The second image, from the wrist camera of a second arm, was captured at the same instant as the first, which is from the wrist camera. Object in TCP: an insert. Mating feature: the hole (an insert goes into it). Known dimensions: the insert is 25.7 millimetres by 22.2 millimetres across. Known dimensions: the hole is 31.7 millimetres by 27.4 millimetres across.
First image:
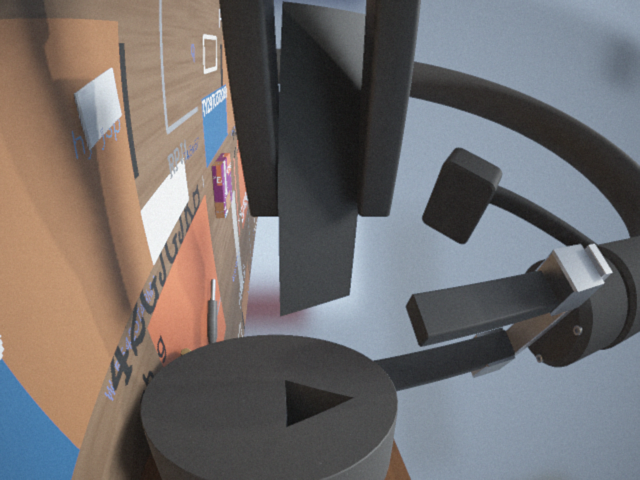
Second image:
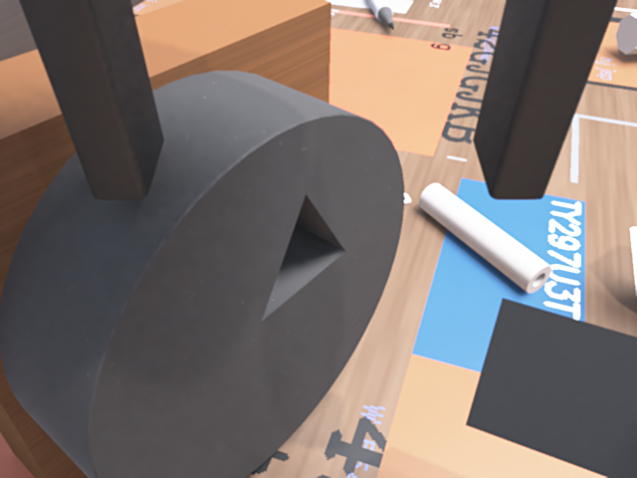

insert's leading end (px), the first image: (305, 293)
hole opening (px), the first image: (308, 400)
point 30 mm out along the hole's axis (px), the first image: (307, 334)
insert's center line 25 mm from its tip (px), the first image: (307, 225)
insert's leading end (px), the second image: (486, 353)
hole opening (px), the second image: (306, 256)
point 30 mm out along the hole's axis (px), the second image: (413, 318)
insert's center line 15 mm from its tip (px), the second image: (564, 379)
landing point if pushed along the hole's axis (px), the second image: (311, 254)
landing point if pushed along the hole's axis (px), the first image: (307, 403)

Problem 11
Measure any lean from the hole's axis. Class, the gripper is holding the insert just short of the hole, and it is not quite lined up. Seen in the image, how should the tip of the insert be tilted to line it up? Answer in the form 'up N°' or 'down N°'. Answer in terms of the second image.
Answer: up 12°

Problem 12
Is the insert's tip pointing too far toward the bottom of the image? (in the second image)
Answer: Yes

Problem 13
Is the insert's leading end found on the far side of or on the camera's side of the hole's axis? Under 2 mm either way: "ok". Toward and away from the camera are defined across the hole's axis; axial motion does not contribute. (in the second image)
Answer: ok

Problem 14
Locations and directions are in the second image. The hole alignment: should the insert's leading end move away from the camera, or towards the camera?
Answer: towards

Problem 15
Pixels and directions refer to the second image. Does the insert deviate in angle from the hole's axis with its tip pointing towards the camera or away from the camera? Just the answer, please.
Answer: towards

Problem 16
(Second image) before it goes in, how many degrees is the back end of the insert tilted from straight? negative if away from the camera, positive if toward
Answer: -9°

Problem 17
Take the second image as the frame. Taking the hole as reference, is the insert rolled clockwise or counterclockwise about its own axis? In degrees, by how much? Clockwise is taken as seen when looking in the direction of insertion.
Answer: 6° clockwise

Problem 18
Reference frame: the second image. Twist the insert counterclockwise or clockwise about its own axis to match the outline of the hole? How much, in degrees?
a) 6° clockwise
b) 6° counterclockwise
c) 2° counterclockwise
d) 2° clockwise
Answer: b

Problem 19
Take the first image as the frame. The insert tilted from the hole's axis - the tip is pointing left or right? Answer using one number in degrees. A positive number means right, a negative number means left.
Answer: -2

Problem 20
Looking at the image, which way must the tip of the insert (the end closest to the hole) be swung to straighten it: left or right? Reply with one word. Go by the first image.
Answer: right

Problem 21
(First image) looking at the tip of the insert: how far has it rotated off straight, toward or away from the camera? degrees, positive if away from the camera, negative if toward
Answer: +15°

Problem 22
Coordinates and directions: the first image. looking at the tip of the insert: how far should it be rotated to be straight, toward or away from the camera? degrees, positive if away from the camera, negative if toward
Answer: -15°
